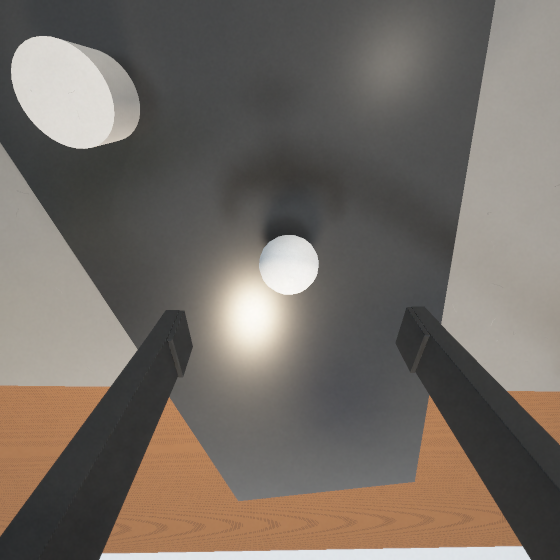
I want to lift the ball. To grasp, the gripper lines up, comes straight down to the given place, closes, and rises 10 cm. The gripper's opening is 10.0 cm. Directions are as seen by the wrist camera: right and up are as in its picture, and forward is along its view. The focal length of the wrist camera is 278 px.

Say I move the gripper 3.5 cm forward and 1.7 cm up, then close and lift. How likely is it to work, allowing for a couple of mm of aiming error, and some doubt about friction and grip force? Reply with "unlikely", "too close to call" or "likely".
unlikely
